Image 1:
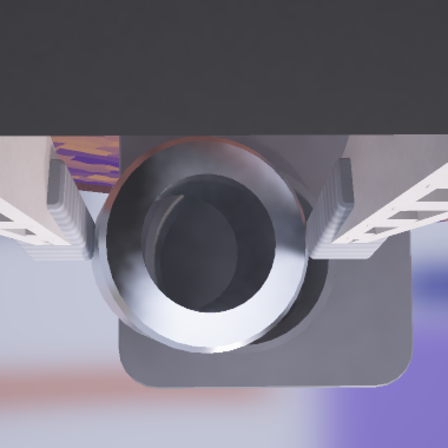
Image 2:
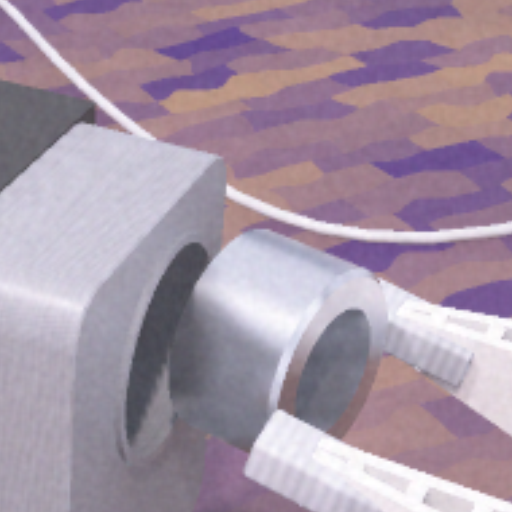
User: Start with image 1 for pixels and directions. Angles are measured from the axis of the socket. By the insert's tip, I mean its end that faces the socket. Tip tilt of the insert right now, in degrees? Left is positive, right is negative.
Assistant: +14°
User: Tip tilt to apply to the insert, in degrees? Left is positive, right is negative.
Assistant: -14°
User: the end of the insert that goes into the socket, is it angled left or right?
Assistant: left
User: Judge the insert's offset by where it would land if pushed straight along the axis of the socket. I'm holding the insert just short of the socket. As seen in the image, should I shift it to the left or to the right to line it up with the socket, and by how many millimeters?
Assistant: To the right, 11.8 mm
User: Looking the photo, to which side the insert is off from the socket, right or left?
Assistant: Left
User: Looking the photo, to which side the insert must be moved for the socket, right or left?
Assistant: Right
